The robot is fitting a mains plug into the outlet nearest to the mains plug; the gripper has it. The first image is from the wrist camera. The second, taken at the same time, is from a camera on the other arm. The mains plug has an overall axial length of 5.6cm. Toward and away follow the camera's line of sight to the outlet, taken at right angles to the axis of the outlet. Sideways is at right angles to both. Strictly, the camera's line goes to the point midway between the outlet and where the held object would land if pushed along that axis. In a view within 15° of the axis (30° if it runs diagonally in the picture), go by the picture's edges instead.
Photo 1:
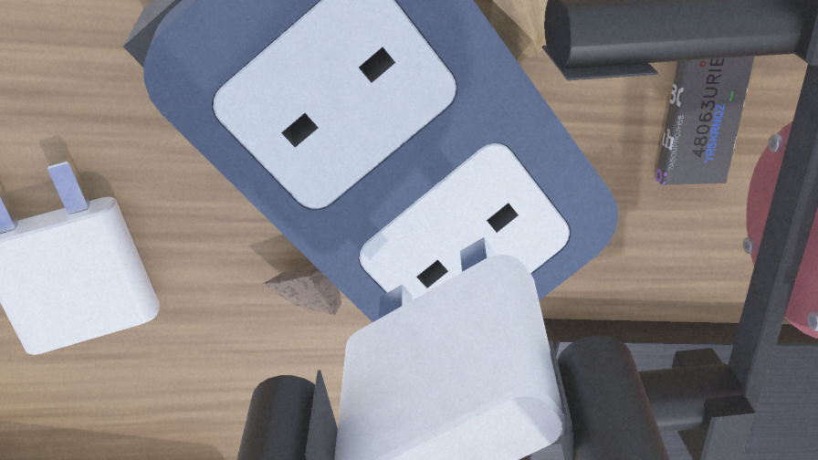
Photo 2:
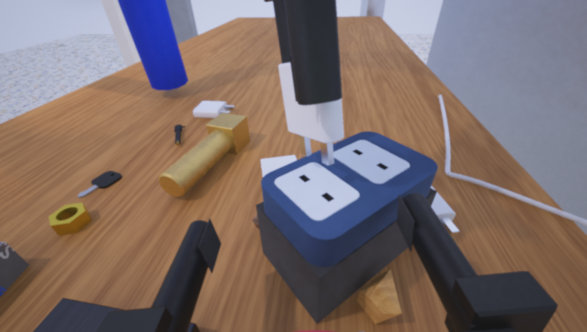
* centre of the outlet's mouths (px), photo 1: (467, 246)
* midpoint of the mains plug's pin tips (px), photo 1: (435, 272)
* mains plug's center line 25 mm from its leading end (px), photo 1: (439, 343)
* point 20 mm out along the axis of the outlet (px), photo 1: (491, 284)
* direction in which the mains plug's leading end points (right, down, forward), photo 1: [0.00, -0.52, 0.85]
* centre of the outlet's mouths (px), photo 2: (315, 187)
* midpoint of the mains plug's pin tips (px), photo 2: (316, 158)
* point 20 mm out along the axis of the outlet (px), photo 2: (316, 160)
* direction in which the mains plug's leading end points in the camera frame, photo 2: [0.14, 0.90, 0.40]
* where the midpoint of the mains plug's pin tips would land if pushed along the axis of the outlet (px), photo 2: (316, 175)
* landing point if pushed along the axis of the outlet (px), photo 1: (422, 247)

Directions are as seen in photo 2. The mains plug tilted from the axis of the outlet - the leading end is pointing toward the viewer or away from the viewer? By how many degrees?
11° toward

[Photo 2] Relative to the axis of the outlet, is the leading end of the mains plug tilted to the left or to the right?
right

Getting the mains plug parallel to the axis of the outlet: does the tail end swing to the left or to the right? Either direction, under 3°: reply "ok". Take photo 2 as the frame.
right

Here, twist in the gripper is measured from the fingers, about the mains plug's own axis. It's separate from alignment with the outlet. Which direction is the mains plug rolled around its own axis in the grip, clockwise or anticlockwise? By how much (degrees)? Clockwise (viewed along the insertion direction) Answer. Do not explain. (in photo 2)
26° anticlockwise

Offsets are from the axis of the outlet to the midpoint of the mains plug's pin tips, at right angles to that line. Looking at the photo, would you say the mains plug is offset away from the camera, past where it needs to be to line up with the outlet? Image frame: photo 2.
Yes

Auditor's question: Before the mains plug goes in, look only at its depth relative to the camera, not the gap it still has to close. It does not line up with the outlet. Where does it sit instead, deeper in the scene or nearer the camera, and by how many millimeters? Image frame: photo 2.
Deeper in the scene, 11 mm

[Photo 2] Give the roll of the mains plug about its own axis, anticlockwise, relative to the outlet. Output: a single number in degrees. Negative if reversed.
-2

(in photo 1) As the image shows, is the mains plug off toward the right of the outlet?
No

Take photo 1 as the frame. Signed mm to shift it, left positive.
-10 mm

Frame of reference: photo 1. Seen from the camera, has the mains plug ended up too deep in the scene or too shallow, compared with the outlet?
Too shallow

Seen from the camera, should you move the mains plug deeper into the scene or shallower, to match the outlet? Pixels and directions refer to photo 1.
Deeper
